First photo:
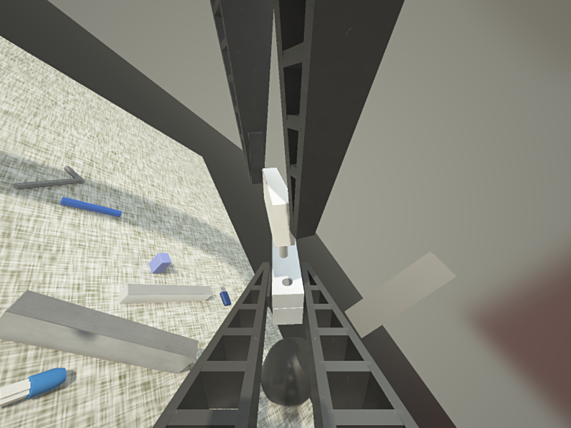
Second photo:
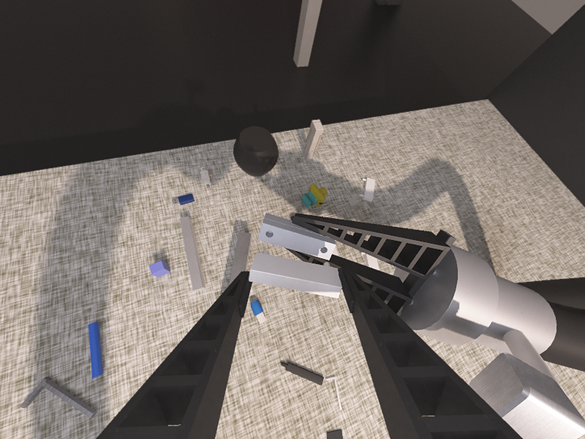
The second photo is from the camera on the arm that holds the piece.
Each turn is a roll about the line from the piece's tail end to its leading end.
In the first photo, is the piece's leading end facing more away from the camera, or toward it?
away
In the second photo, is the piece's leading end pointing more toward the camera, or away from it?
away
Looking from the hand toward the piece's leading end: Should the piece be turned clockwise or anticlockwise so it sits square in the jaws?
anticlockwise
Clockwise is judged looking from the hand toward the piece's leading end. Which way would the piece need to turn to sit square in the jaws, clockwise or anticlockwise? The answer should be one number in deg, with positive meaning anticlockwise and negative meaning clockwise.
14
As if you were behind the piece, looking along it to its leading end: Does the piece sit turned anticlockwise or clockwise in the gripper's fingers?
clockwise
